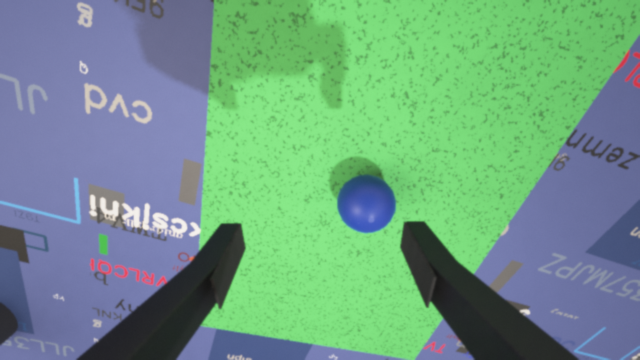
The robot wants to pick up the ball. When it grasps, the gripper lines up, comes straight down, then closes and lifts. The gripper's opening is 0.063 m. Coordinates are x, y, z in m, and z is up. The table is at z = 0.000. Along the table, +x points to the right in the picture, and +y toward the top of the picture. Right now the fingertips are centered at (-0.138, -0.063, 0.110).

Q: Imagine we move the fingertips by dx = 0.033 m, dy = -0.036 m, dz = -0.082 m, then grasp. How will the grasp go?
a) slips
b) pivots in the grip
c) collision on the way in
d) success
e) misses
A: d

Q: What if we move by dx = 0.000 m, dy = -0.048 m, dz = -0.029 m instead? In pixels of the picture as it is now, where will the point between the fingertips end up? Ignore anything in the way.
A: (321, 270)

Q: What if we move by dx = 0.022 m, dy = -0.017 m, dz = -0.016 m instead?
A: (366, 242)

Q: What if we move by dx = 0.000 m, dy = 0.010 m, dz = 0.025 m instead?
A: (323, 262)

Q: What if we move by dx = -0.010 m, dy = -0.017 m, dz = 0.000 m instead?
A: (298, 267)
